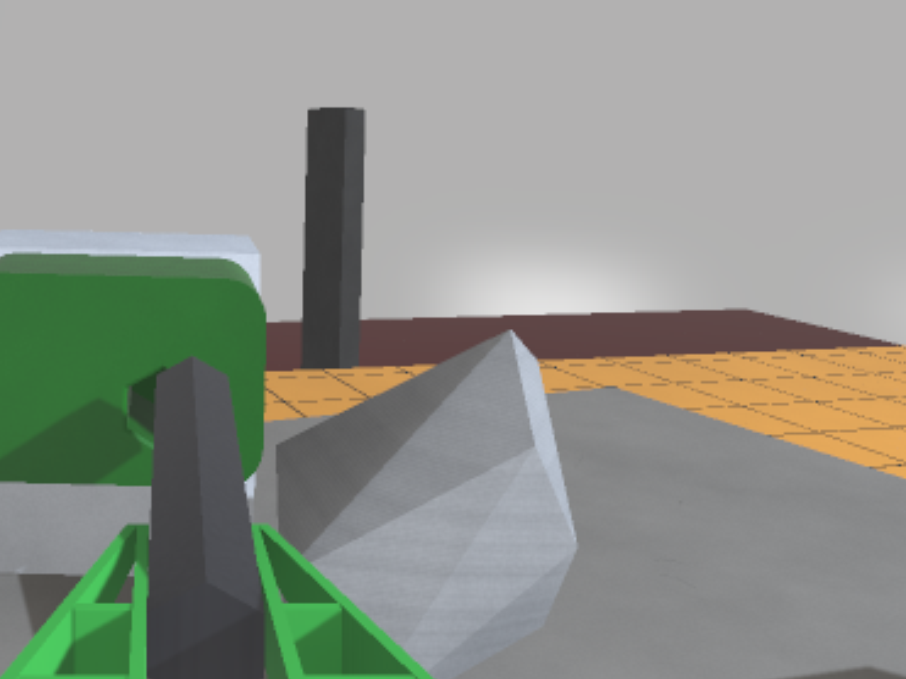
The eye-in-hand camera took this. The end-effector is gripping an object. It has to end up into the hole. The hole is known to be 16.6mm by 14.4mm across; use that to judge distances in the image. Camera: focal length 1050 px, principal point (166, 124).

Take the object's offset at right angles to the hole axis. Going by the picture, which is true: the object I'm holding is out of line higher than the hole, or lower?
higher
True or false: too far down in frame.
False
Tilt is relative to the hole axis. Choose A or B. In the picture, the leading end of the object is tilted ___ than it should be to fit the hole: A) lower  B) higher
B
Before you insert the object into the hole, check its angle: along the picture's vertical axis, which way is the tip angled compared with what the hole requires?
Up
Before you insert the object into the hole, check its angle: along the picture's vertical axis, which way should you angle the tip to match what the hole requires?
Down
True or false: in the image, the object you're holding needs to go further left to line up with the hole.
True
